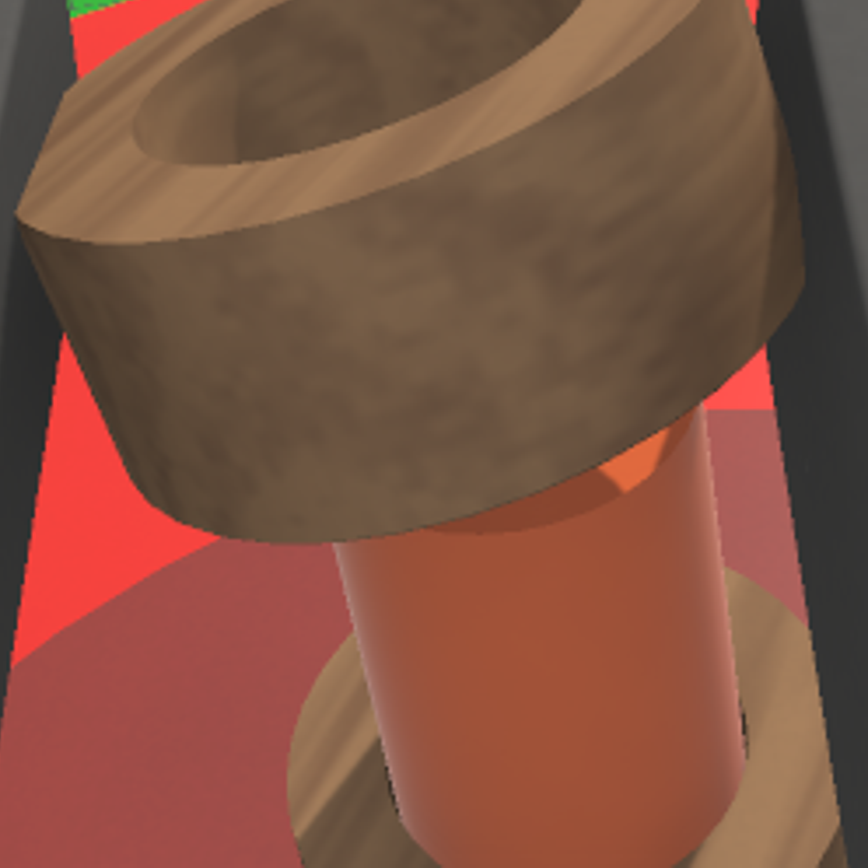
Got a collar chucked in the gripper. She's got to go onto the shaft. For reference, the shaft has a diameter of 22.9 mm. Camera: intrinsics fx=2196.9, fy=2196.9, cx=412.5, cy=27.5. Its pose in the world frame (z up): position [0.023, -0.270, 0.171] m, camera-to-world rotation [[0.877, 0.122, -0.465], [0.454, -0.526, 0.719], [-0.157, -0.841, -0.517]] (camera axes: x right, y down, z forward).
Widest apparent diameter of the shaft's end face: 397 px
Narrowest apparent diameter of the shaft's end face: 262 px
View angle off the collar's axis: 64°

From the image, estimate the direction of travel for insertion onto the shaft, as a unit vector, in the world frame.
[0.00, 0.00, -1.00]

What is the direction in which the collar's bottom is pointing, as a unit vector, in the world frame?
[0.25, -0.09, -0.96]
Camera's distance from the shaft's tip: 12.8 cm
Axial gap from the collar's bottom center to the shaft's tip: 13.3 mm
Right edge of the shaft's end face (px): (696, 354)
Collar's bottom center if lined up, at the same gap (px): (468, 205)

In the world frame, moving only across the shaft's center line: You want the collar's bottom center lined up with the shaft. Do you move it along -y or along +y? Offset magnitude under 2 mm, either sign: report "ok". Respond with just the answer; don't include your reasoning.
+y
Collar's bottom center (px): (463, 321)

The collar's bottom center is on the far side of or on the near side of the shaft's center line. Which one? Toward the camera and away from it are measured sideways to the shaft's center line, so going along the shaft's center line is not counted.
Near side

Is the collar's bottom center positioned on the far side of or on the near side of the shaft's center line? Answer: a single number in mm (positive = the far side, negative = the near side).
-9.8

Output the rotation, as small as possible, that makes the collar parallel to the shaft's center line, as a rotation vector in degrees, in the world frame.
[5, 14, 0]

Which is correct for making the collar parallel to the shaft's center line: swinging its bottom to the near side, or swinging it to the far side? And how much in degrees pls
12° to the far side

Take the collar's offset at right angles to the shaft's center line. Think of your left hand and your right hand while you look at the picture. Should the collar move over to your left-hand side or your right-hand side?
It should move over to the right-hand side.
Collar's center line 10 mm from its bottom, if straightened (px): (433, 161)
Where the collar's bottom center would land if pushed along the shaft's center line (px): (499, 512)
